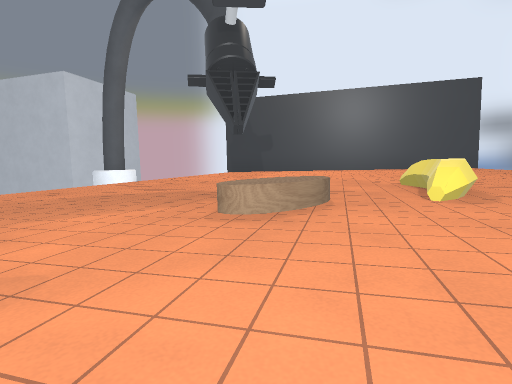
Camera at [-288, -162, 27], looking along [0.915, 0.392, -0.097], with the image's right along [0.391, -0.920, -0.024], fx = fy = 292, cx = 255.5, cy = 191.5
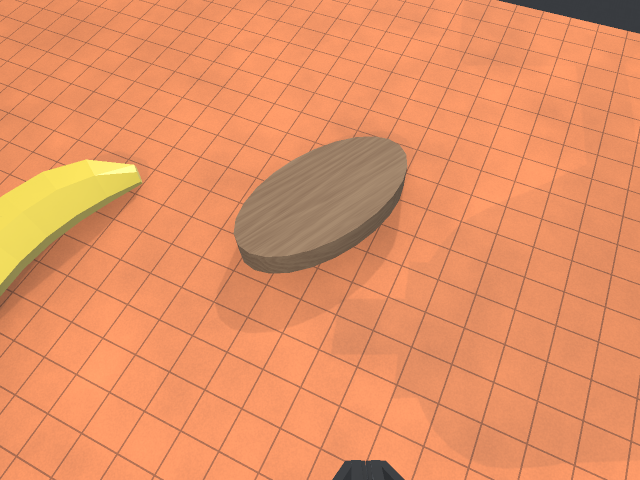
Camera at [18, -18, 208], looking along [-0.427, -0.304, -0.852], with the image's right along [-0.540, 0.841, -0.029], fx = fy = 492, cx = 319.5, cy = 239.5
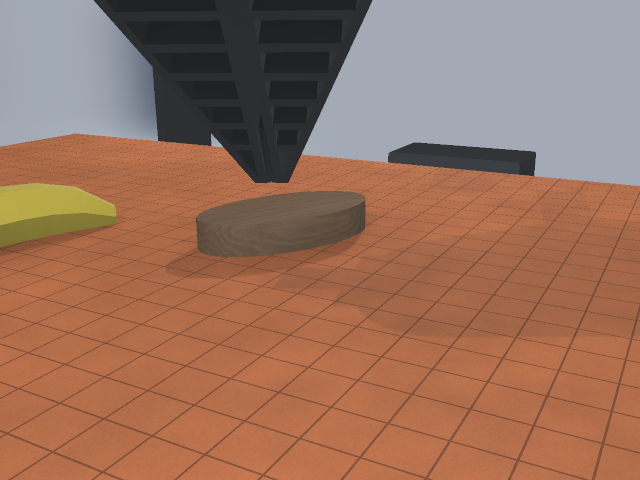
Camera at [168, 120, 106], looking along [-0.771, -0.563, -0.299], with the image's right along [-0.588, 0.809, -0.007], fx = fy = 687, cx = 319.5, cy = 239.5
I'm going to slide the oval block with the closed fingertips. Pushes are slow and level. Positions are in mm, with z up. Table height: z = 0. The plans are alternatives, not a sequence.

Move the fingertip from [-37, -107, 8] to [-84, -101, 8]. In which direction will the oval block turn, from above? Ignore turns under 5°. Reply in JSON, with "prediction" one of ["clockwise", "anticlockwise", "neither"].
{"prediction": "neither"}

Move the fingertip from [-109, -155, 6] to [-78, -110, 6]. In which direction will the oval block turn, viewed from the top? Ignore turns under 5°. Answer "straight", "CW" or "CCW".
CCW

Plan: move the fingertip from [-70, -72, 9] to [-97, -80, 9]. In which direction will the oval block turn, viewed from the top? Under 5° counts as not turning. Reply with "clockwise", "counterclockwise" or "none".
counterclockwise

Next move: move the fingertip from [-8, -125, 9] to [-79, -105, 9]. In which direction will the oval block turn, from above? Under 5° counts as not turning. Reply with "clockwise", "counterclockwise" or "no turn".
no turn

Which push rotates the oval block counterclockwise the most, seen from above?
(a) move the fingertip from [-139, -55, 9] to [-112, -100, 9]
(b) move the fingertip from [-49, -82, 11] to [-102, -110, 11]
(a)
